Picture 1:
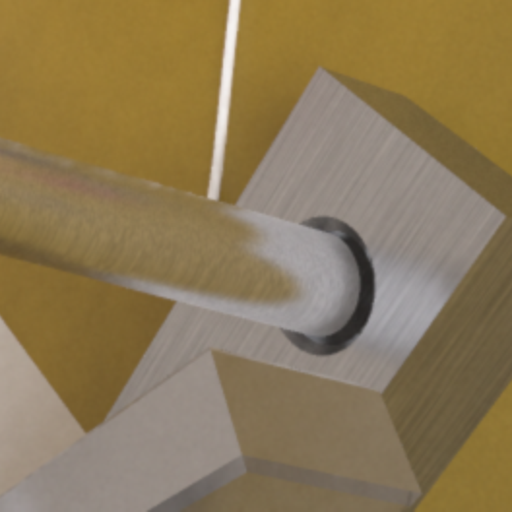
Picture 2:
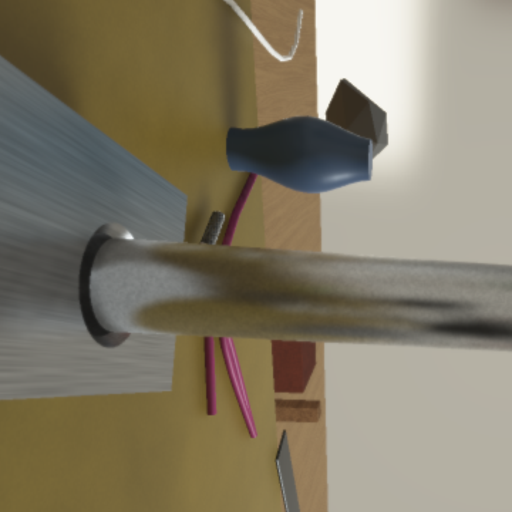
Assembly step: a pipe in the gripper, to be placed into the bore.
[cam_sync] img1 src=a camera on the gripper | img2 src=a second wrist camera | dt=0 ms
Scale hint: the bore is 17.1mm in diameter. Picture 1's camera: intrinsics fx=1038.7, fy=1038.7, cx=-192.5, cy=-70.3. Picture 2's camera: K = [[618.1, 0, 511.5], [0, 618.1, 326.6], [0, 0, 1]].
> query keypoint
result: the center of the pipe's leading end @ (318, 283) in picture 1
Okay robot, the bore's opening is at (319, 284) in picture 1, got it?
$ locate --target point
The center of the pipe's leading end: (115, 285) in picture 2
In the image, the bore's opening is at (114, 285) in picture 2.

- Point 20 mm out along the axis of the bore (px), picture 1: (212, 254)
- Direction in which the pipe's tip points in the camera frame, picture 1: [0.92, 0.31, 0.26]
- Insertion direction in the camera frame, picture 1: [0.92, 0.31, 0.25]
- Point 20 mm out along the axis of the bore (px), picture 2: (240, 292)
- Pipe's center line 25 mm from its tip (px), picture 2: (272, 294)
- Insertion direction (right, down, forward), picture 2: [-0.99, -0.05, -0.13]
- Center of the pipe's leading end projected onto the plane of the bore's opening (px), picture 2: (114, 284)
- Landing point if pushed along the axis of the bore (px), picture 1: (319, 283)
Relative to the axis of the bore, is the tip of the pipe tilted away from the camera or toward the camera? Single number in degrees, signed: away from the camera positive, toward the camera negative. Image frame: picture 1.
0.4
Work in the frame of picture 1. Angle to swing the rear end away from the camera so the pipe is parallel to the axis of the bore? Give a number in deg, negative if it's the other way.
0.4
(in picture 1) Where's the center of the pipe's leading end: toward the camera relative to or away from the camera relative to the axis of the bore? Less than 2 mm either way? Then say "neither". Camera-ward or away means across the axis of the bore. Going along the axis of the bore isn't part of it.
neither
